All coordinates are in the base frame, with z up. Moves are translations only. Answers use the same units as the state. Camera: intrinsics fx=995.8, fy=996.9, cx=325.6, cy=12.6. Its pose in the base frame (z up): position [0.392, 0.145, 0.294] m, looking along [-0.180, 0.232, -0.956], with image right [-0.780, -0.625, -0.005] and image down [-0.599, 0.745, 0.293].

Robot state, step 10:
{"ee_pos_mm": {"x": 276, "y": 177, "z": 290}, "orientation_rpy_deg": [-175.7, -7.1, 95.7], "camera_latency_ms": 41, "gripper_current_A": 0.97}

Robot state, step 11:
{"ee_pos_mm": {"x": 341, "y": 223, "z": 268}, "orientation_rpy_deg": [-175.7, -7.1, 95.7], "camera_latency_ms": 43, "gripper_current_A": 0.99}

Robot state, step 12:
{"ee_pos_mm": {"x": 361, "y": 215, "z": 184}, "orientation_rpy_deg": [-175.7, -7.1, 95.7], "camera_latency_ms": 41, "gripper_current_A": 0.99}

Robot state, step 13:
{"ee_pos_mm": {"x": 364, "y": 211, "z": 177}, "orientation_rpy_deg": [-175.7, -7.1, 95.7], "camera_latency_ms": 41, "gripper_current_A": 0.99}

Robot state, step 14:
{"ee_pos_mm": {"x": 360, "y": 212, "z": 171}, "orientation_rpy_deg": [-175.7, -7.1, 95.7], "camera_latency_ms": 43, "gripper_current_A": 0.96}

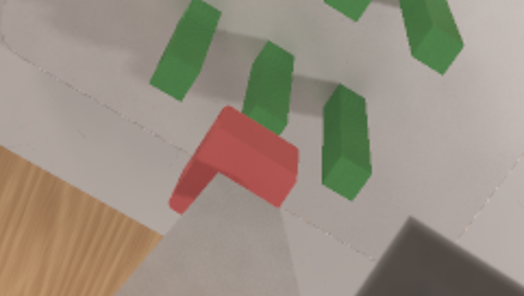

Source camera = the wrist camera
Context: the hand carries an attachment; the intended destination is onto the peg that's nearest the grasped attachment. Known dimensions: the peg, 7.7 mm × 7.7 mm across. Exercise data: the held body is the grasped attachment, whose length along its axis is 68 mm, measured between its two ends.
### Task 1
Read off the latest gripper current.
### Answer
0.96 A

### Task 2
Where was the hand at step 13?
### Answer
{"x": 364, "y": 211, "z": 177}

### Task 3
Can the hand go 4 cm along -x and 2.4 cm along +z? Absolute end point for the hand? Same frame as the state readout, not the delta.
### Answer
{"x": 320, "y": 212, "z": 195}

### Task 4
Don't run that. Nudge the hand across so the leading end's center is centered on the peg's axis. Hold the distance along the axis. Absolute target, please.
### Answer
{"x": 355, "y": 215, "z": 171}
